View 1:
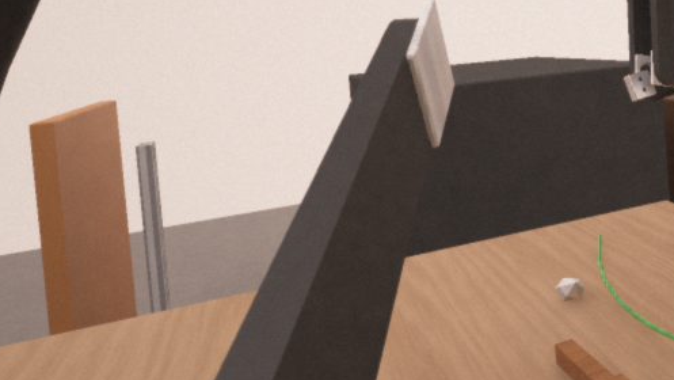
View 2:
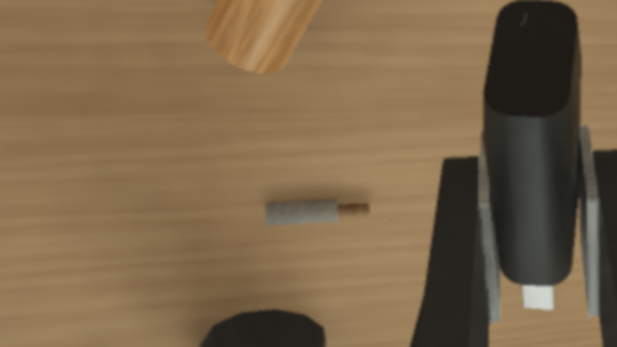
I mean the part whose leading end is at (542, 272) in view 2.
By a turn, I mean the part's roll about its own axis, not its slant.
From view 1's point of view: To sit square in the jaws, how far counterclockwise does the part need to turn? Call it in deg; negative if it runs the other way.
-8
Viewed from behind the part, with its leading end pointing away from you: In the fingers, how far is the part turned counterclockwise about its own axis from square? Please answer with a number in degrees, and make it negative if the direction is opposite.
-8
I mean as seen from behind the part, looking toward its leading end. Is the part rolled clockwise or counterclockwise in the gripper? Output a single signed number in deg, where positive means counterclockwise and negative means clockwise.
-8
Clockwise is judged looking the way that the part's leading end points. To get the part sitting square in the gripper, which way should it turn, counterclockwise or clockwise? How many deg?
8° counterclockwise
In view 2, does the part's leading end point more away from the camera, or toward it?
Away
